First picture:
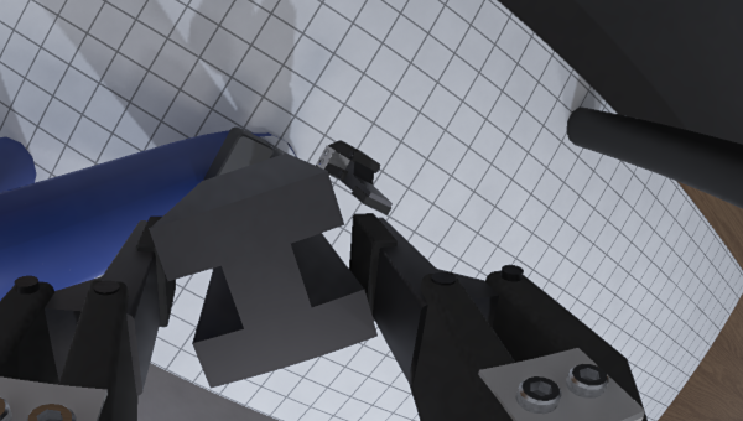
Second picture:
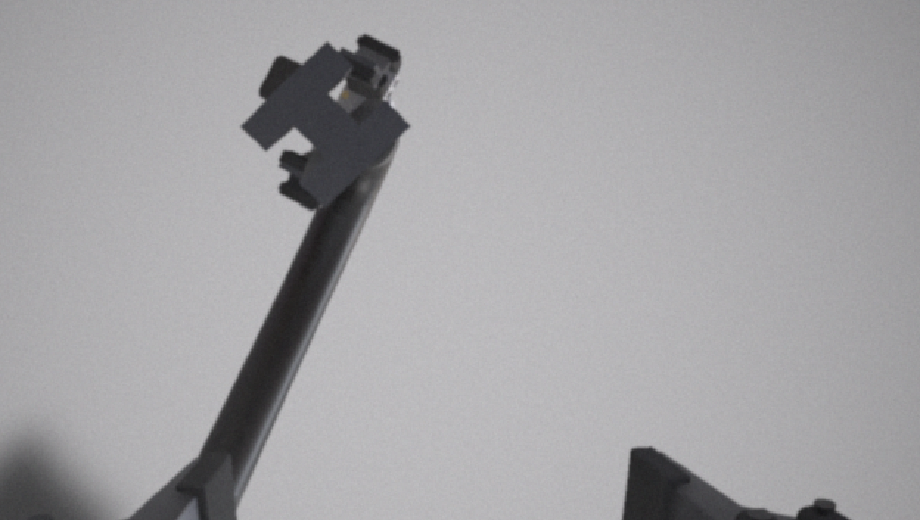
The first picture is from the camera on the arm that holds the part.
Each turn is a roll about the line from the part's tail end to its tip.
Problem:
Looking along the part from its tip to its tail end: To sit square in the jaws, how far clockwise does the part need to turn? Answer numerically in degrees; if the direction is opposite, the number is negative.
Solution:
-18
